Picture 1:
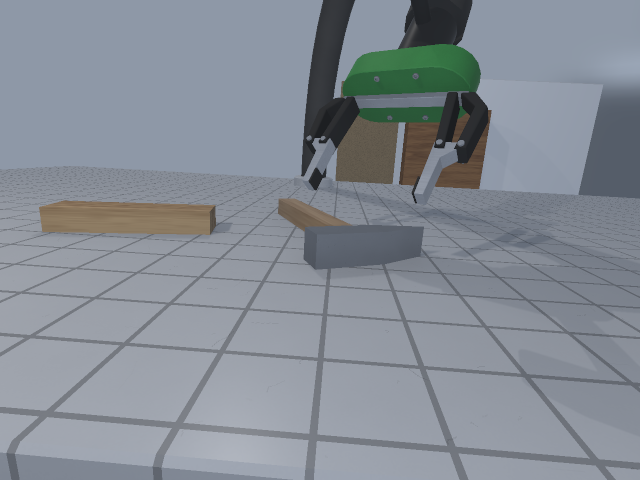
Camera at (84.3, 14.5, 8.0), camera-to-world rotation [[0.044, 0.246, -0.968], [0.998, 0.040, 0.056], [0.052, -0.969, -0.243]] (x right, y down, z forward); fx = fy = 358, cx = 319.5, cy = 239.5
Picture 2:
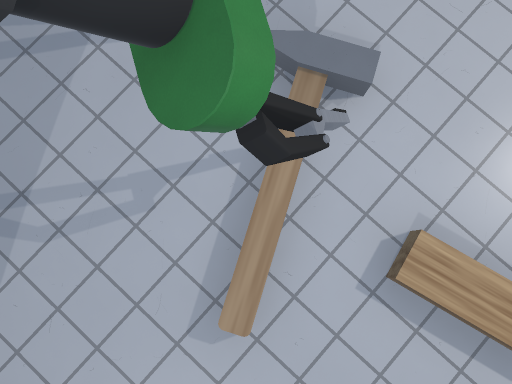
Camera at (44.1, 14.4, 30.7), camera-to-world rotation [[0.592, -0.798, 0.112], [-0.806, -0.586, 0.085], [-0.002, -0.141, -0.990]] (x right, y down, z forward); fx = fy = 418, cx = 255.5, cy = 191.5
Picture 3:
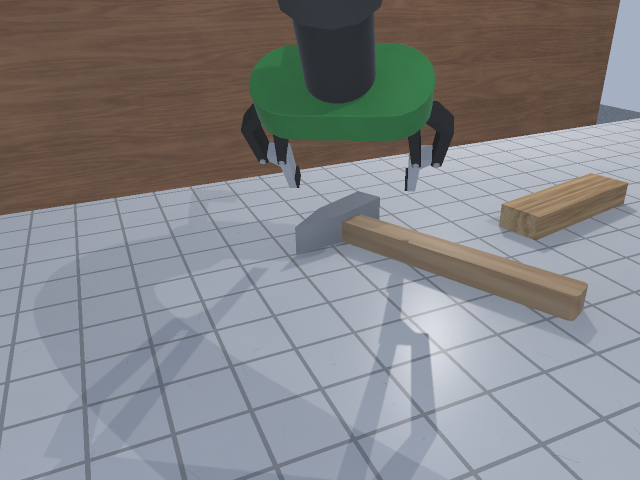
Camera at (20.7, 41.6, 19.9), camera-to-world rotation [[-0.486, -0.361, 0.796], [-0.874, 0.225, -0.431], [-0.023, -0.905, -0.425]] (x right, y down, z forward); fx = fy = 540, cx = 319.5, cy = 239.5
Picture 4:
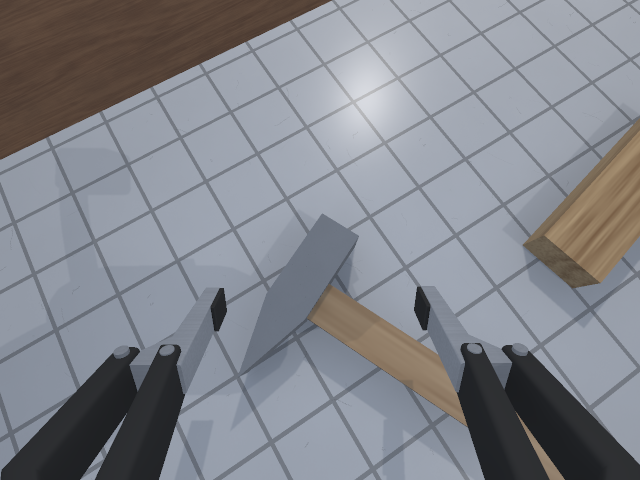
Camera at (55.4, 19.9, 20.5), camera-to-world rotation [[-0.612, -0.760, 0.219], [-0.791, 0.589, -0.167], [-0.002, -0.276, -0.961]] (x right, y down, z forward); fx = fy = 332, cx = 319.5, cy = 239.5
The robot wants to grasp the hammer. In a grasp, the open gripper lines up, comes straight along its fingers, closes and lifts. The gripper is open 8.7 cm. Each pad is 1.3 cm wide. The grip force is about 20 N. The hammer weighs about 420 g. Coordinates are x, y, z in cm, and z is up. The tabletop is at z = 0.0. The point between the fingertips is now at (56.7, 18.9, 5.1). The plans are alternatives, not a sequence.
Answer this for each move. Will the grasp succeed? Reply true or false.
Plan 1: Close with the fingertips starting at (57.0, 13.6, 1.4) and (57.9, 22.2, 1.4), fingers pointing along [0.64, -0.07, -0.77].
false
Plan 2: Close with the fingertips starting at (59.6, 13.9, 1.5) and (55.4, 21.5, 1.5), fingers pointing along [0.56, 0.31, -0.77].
true
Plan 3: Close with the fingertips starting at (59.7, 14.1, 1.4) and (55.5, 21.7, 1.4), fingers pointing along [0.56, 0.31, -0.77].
true
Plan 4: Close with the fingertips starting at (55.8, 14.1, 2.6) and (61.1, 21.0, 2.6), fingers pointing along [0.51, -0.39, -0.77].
false
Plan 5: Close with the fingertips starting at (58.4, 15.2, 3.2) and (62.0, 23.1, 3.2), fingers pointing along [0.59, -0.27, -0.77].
false
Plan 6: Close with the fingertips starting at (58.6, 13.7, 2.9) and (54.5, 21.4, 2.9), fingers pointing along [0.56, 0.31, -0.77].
false
